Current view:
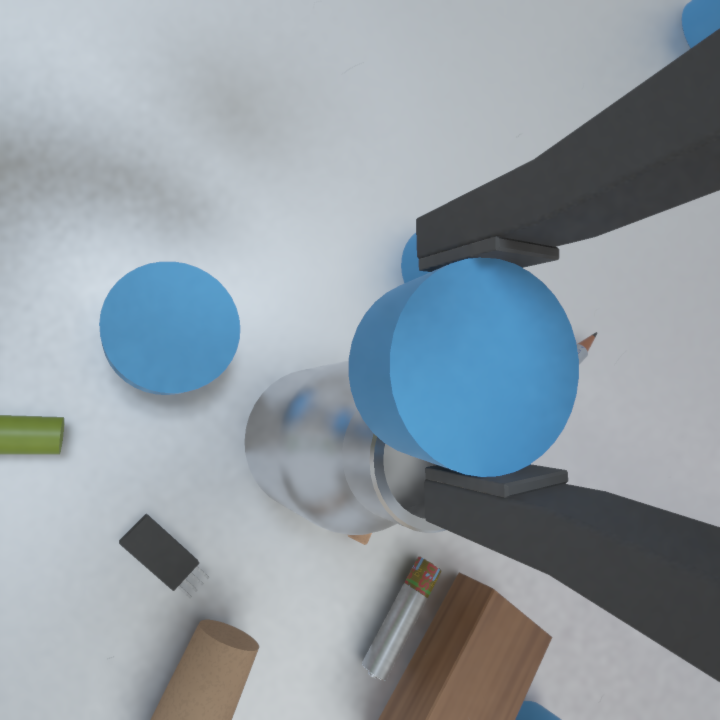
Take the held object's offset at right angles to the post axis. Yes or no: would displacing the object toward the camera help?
No

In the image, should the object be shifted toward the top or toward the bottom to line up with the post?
Toward the bottom

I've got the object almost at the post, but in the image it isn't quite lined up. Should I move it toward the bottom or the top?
bottom

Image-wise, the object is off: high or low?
High

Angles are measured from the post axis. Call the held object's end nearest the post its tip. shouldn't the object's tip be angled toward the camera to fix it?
yes

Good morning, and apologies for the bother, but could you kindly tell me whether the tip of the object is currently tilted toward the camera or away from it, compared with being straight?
Away

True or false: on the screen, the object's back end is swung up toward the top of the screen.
False

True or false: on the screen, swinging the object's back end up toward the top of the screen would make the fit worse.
False

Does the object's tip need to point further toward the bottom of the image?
Yes
